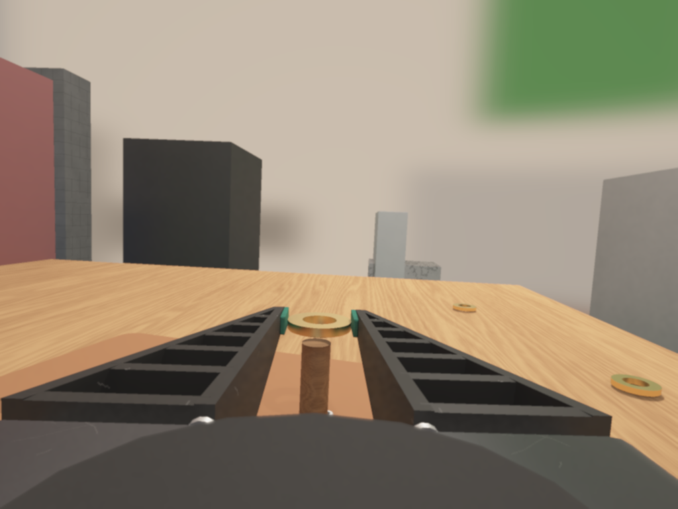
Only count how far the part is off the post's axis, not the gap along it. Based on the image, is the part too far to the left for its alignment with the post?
No
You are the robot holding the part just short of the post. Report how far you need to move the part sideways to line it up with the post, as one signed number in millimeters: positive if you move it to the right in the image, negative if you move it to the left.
-1.0 mm
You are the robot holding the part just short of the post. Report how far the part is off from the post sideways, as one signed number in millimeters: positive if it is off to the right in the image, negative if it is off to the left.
+1.0 mm
